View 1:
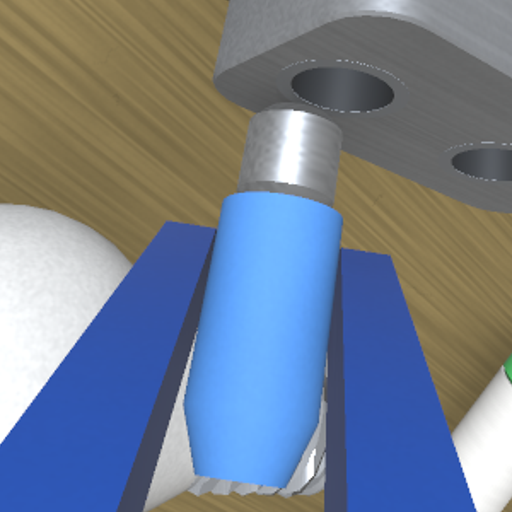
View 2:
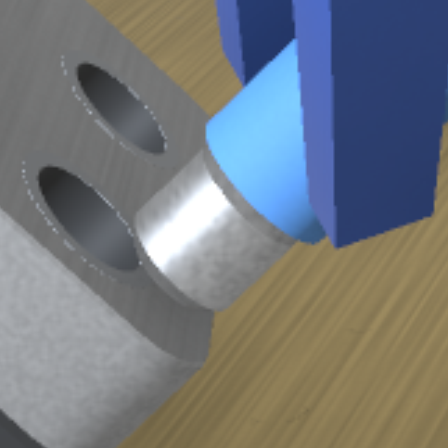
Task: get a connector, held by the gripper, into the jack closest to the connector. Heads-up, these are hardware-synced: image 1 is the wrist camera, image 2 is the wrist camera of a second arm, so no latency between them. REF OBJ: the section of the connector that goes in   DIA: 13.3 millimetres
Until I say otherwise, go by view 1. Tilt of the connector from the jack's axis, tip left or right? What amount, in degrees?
0 degrees
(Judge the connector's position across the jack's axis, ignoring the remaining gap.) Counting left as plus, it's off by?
5.6 mm
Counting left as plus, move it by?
-5.6 mm
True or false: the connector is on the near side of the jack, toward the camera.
False
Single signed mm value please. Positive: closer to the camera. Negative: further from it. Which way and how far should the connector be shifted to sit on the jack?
8.2
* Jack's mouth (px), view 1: [342, 90]
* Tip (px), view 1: [298, 116]
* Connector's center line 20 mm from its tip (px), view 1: [275, 257]
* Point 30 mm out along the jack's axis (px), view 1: [311, 323]
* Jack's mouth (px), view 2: [89, 218]
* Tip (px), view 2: [169, 272]
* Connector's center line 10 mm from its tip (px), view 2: [236, 208]
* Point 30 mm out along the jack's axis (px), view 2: [295, 17]
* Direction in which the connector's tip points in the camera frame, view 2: [-0.69, 0.69, 0.21]
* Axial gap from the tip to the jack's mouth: 1.2 mm
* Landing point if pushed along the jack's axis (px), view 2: [160, 280]
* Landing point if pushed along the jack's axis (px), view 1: [299, 108]
